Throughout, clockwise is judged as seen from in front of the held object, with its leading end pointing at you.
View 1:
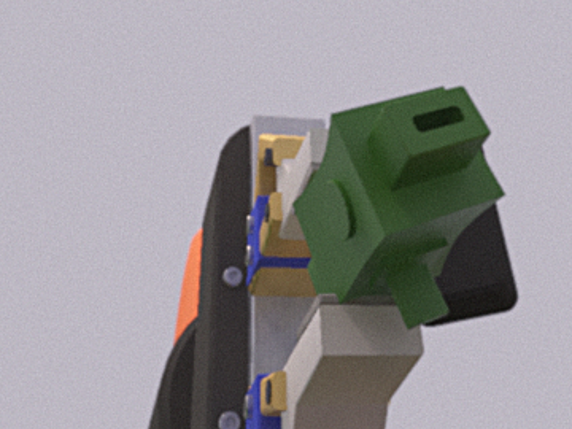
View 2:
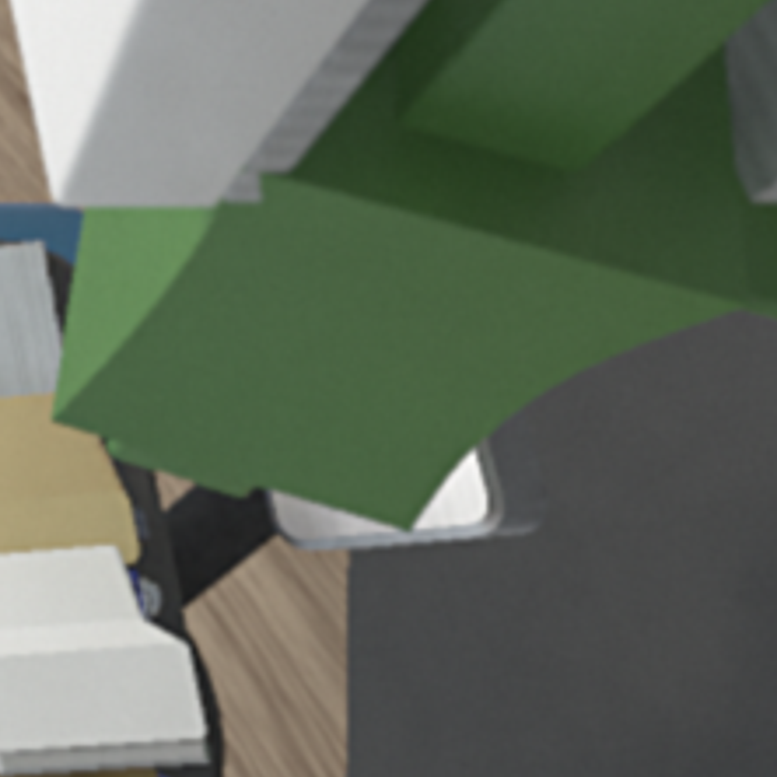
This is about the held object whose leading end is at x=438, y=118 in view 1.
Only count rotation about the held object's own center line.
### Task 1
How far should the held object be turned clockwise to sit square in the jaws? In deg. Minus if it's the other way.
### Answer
19
